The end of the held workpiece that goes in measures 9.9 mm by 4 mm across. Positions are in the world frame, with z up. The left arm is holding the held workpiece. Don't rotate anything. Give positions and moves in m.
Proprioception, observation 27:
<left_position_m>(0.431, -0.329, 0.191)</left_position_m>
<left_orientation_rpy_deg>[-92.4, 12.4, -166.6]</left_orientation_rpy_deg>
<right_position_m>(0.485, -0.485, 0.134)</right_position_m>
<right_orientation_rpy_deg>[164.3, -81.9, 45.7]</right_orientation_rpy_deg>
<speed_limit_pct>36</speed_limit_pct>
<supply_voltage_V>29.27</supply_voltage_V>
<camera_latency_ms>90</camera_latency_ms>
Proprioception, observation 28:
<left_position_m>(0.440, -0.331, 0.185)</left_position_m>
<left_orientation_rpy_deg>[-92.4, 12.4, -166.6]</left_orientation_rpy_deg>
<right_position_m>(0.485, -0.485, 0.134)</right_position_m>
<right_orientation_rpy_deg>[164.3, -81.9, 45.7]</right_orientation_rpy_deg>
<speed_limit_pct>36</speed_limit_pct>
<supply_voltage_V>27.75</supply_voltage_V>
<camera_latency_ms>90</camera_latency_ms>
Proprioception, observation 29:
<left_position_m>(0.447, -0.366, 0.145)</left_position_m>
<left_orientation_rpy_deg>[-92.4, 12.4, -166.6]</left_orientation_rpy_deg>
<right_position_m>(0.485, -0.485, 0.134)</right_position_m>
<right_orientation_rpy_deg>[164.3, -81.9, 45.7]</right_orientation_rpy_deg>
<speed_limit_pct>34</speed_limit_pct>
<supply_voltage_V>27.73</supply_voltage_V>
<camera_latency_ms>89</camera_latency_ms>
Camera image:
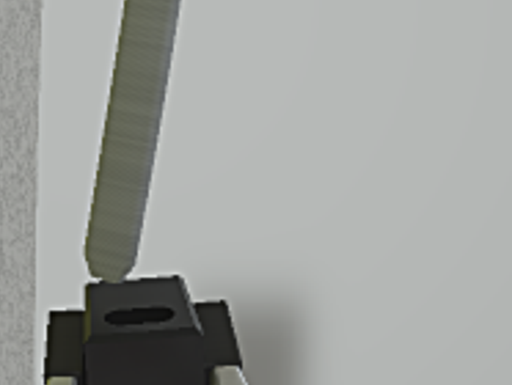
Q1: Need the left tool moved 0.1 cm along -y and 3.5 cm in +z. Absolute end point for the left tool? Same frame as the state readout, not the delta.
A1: (0.447, -0.367, 0.180)
